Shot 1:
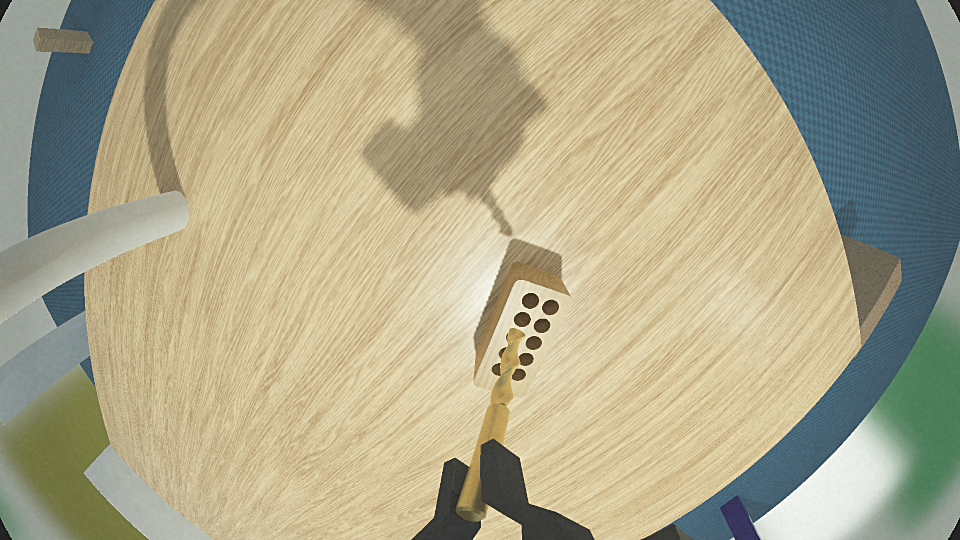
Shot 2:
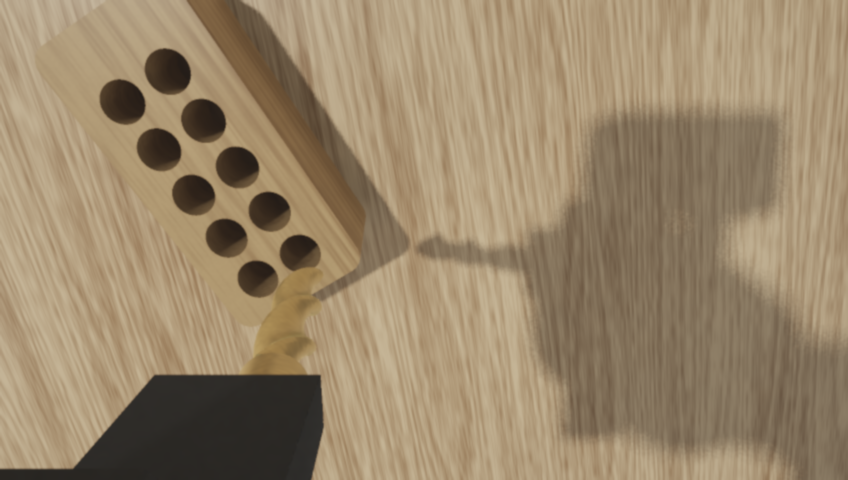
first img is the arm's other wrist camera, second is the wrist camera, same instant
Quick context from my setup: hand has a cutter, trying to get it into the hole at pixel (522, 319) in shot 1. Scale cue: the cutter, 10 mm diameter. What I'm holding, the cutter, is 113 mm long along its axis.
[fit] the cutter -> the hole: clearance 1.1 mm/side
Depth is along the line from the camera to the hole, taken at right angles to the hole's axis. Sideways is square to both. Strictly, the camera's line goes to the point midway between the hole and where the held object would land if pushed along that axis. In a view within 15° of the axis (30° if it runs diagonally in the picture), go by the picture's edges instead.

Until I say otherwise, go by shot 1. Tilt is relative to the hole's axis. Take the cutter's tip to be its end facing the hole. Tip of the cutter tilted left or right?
Right

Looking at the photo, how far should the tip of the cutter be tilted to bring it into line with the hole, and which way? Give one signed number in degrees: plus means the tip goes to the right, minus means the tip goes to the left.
-11°

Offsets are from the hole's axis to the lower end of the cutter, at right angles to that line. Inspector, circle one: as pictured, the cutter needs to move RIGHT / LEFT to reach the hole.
Right

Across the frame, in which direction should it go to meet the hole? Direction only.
right

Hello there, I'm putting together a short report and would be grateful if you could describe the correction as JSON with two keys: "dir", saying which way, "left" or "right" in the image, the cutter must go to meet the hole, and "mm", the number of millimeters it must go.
{"dir": "right", "mm": 4.2}

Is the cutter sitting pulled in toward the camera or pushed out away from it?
Pulled in toward the camera, 14.9 mm.

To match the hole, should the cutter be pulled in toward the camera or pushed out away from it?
Pushed out
